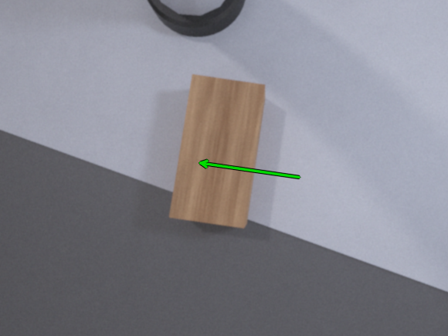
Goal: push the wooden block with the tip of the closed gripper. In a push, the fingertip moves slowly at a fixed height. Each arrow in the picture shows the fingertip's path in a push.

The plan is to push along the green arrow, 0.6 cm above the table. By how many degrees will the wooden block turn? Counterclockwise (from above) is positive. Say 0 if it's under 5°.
-40

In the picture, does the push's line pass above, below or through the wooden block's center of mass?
Below it

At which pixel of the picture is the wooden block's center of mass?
(220, 152)

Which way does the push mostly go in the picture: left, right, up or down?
left
